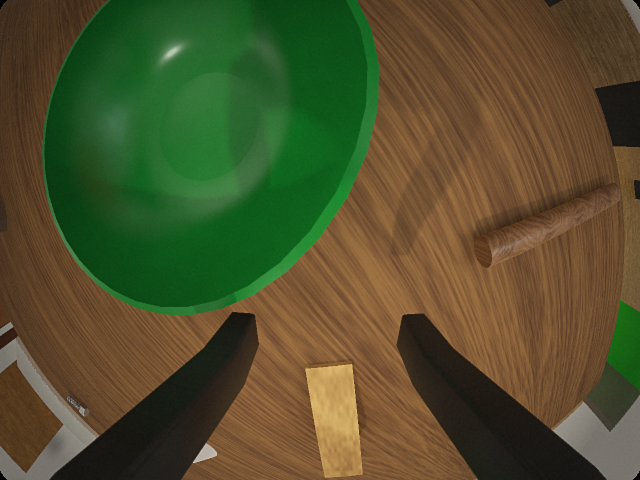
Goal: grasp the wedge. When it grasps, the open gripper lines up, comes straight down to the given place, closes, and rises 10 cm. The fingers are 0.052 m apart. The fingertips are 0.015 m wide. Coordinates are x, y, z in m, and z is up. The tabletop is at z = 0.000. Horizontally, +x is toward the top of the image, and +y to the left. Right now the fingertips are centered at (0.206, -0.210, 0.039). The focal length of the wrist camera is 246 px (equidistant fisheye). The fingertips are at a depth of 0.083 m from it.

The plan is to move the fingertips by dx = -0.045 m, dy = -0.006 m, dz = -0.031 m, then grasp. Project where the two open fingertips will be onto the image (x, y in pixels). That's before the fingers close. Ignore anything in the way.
(290, 363) and (382, 363)

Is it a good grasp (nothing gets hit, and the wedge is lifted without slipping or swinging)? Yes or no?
No

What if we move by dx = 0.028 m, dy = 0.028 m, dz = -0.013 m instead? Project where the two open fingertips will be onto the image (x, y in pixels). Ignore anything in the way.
(193, 247) and (323, 250)

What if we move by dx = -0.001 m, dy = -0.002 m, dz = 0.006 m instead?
(257, 341) and (407, 341)

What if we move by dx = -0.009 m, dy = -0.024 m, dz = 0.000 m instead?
(323, 351) and (450, 342)
